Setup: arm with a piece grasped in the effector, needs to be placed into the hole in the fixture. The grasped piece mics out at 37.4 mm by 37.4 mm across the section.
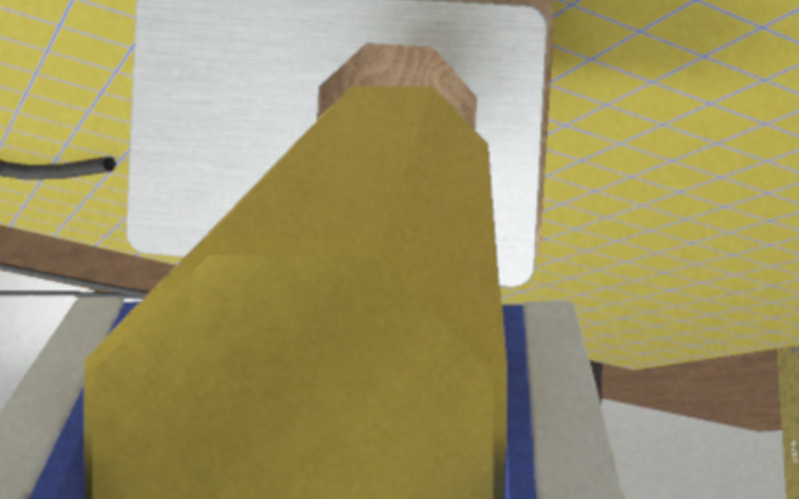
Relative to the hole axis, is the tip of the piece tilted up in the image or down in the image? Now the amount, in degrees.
Down, 0.6°

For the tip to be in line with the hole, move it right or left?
Left

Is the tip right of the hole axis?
Yes

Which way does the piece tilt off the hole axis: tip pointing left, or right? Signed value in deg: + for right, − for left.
-5.8

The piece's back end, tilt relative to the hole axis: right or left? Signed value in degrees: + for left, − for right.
-5.8

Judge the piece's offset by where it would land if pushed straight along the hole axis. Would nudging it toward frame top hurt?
No

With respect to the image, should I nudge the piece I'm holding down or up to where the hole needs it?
up
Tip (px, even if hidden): (392,181)
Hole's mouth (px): (395,125)
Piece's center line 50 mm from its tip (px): (363,260)
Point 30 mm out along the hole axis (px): (368,151)
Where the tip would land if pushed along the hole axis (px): (423,141)
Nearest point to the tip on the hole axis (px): (359,161)
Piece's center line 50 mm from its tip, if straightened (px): (328,263)
